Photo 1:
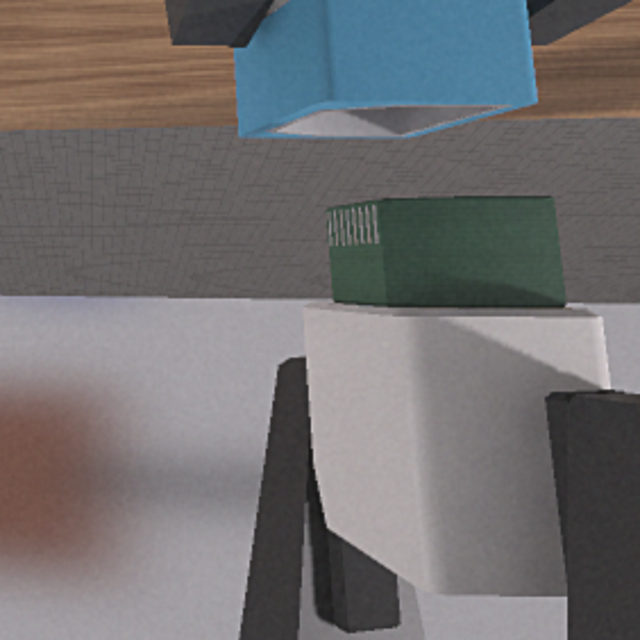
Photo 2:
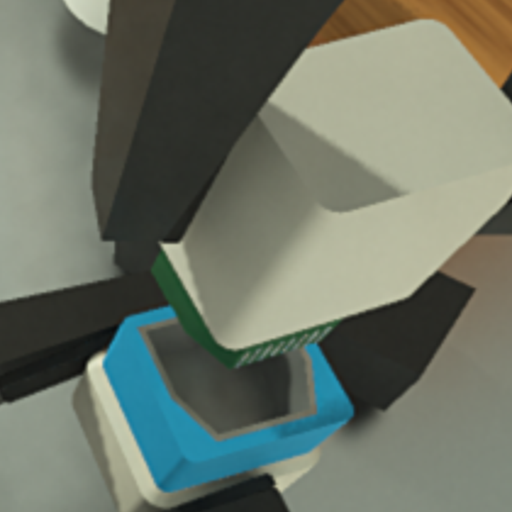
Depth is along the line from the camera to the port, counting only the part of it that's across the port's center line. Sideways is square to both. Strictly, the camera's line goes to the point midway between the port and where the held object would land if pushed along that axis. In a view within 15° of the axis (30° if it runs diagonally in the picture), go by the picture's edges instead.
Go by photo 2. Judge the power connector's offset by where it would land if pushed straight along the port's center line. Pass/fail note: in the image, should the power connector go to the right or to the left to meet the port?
To the right

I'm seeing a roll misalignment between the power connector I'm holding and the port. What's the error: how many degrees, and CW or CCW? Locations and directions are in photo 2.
2.2° CCW

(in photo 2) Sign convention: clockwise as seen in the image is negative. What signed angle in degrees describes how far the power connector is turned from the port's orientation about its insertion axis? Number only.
2.2

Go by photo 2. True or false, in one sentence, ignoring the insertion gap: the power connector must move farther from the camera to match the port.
False, it must not move farther from the camera.

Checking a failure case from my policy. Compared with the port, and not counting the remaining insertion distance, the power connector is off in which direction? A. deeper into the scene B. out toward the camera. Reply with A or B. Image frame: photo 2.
A

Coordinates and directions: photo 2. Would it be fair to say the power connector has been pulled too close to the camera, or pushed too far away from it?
pushed
